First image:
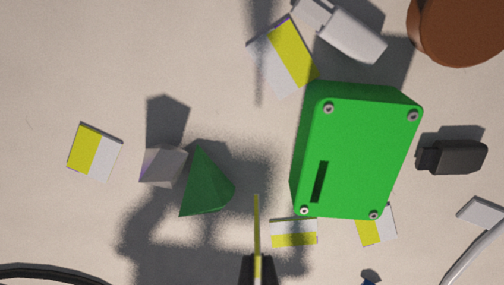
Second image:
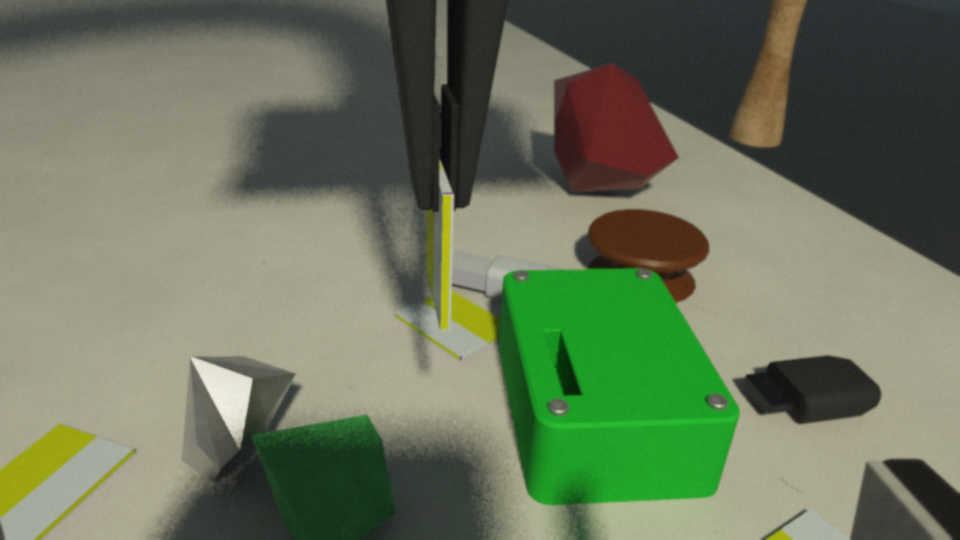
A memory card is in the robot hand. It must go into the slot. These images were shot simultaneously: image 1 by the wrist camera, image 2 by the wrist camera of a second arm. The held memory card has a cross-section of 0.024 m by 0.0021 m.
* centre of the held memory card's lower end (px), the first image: (256, 214)
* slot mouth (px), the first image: (319, 182)
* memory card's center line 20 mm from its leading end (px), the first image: (257, 251)
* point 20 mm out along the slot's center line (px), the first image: (328, 209)
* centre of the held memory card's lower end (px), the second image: (437, 301)
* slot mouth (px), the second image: (562, 360)
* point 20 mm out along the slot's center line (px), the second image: (570, 293)
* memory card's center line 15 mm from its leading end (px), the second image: (438, 243)
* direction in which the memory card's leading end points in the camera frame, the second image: [-0.04, 0.86, 0.51]
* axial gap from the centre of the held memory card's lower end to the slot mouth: 21.3 mm
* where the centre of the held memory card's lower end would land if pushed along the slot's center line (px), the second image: (436, 375)
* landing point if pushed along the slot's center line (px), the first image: (255, 185)
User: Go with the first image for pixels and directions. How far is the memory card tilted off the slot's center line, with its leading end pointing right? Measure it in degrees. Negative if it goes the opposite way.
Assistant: 0
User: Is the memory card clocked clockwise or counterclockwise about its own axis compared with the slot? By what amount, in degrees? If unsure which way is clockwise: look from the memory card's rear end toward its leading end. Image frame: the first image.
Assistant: counterclockwise, 5 deg
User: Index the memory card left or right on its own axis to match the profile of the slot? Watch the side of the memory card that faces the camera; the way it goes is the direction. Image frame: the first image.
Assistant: right
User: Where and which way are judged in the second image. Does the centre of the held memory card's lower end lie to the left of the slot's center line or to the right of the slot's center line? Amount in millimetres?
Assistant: left, 30.7 mm
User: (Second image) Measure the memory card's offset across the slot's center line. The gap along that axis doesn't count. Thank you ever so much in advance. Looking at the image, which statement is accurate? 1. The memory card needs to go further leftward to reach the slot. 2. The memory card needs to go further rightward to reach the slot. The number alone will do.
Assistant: 2
